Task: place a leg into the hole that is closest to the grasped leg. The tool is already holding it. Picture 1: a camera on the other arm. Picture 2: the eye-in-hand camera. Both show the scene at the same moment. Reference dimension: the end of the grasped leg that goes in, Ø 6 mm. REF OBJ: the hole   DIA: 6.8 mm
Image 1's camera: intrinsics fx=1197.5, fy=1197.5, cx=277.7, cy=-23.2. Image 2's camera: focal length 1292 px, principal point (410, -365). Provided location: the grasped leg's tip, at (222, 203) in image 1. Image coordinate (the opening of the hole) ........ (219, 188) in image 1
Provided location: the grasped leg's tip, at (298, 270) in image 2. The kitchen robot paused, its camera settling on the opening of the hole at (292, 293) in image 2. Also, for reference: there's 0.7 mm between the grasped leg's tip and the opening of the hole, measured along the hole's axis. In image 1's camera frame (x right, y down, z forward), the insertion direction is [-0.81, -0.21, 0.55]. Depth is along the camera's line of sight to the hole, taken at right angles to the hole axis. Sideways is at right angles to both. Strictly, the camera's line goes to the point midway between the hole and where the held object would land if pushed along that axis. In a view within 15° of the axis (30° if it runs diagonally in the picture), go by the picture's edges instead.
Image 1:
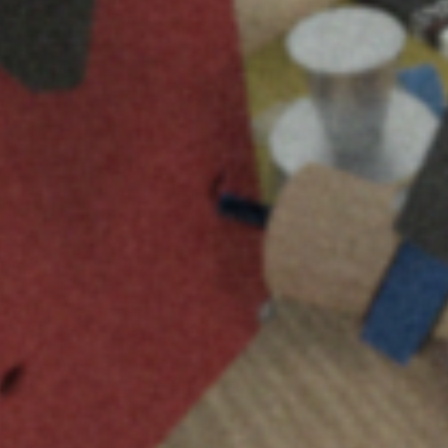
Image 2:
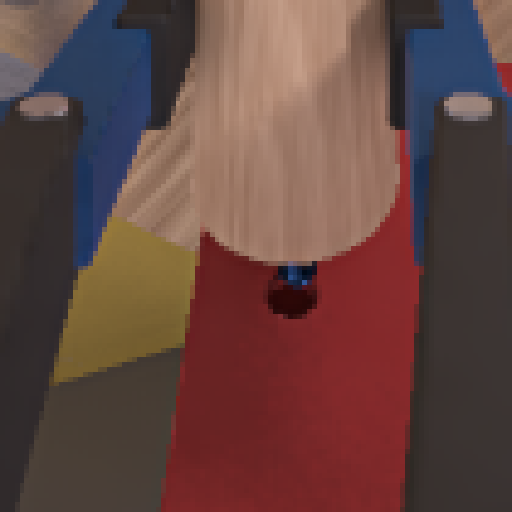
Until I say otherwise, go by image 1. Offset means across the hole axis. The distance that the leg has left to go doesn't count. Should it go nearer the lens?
Yes

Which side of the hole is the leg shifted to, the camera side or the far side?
The far side, 2 mm.

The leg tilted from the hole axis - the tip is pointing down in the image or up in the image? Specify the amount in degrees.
down, 3.8 deg

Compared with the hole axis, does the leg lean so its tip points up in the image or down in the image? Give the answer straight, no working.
down

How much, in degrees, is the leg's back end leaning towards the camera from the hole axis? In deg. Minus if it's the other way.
-5.5

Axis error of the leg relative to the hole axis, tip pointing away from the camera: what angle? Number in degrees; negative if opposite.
-5.5
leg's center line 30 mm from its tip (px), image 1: (343, 241)
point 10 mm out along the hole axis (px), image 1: (255, 203)
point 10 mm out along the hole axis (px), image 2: (298, 247)
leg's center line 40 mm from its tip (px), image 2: (293, 62)
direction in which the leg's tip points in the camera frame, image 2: [-0.02, 0.91, 0.41]
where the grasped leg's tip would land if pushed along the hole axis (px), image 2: (297, 273)
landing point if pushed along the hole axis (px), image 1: (220, 202)
